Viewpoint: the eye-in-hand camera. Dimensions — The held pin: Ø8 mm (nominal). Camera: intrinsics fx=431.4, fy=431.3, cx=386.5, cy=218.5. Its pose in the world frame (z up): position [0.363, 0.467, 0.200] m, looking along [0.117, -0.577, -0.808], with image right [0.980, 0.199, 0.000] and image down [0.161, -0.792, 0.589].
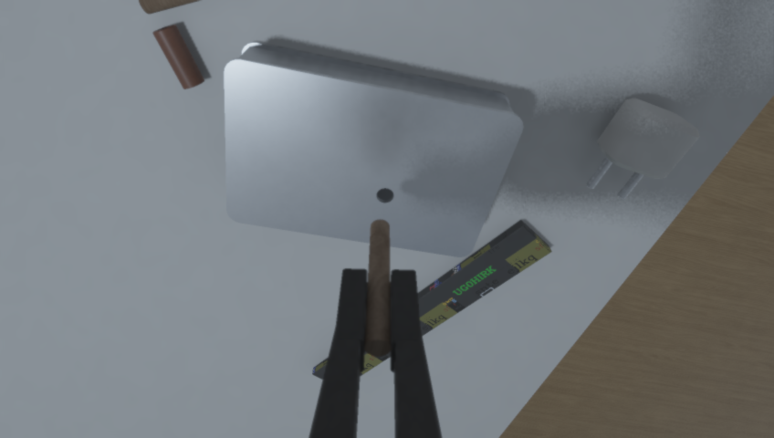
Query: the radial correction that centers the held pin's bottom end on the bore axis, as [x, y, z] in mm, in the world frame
[2.8, -4.0, 0.0]

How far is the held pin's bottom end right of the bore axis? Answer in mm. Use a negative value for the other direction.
-2

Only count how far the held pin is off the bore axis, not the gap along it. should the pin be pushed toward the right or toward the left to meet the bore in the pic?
toward the right

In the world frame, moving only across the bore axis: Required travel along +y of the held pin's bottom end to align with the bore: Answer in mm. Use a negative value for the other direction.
-4

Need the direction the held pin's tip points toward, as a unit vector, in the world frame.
[0.00, 0.00, -1.00]

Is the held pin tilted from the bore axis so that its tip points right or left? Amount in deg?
0°

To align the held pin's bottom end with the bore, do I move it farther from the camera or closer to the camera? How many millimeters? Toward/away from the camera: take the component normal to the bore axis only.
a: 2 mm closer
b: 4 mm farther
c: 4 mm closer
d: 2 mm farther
b

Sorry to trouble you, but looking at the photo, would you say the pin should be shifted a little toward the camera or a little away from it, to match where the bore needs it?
away

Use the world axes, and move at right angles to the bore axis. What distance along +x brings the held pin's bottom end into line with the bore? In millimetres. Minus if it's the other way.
3
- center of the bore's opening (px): [385, 195]
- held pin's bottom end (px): [380, 227]
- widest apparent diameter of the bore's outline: 18 px
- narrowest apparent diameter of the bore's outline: 15 px
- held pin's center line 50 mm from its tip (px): [378, 322]
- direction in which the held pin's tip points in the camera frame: [0.00, -0.59, 0.81]
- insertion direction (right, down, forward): [0.00, -0.59, 0.81]
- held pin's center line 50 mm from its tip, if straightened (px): [378, 322]
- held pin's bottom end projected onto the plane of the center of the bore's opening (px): [380, 187]
